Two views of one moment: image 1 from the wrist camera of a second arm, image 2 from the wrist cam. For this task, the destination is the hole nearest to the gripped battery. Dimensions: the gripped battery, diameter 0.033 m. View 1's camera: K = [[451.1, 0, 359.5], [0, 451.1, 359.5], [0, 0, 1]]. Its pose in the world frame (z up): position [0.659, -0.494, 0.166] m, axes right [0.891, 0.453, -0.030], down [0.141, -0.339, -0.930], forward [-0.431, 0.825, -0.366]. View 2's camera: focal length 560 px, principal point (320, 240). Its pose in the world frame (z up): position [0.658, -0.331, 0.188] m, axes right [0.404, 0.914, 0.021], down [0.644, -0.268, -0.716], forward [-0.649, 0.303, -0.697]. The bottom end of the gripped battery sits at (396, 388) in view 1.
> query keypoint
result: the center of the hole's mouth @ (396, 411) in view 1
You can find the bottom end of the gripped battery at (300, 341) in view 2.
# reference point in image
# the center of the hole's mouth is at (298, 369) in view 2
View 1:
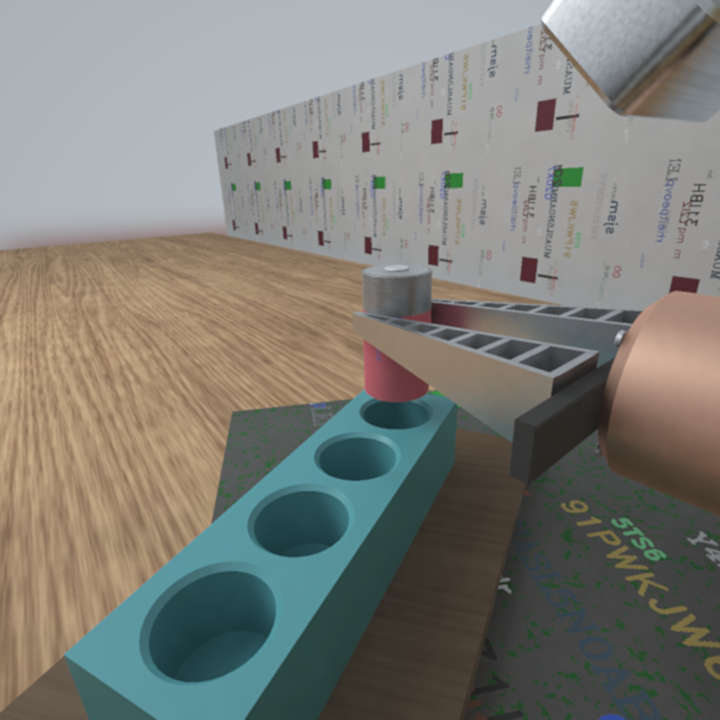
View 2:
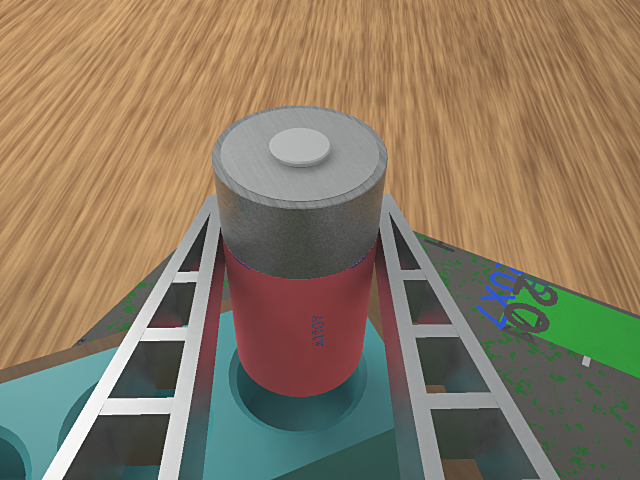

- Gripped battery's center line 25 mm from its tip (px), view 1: (396, 342)
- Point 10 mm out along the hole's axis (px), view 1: (396, 393)
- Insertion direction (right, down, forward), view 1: [0.03, 0.93, 0.37]
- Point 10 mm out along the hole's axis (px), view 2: (298, 348)
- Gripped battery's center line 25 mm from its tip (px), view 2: (300, 278)
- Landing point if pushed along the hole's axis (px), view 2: (300, 368)
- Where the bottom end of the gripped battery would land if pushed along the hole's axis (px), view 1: (396, 410)
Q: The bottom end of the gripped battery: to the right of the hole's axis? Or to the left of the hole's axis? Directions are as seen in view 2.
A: Right
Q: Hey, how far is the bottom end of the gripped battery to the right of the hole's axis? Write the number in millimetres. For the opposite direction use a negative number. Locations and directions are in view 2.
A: 1
